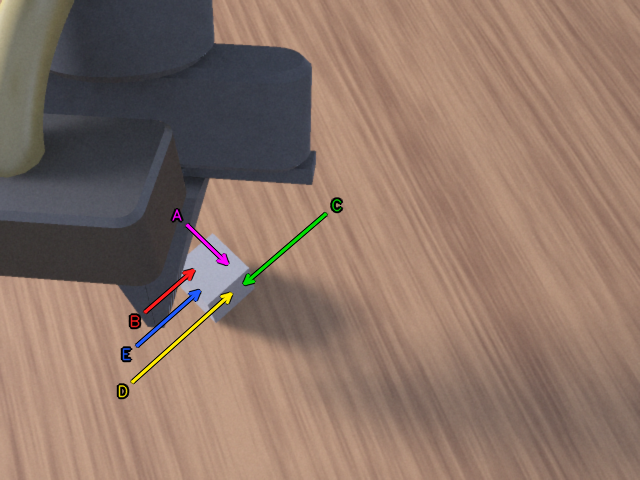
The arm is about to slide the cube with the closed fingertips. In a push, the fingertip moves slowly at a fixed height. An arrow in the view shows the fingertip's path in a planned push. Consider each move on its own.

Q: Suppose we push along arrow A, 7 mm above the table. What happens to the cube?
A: It slides, and turns clockwise by about 35° (seen from above).

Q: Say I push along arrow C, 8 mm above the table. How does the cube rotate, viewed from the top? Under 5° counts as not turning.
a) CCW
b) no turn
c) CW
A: c

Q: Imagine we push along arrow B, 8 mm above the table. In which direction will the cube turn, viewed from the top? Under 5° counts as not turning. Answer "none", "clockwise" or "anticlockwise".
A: clockwise
